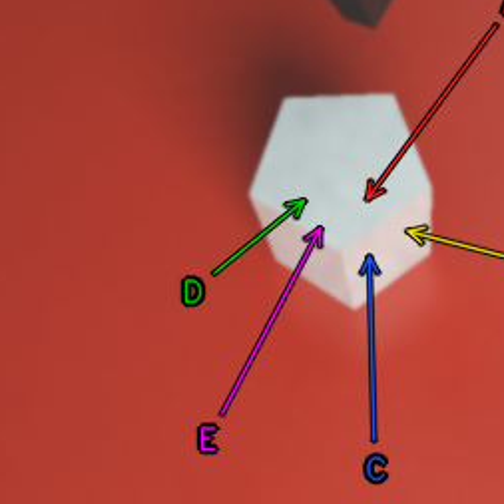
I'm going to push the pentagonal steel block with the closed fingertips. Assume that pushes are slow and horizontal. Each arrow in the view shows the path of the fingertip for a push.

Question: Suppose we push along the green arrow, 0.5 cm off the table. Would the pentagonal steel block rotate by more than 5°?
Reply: Yes.
